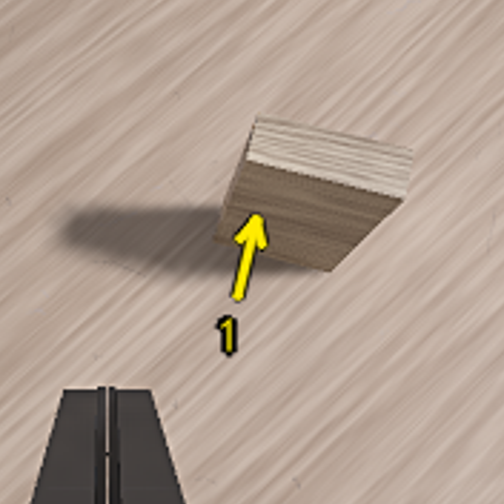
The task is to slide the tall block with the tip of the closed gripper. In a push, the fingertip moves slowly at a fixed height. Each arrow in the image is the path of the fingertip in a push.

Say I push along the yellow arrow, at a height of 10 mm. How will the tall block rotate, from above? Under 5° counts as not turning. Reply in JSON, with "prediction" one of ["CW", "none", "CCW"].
{"prediction": "CW"}
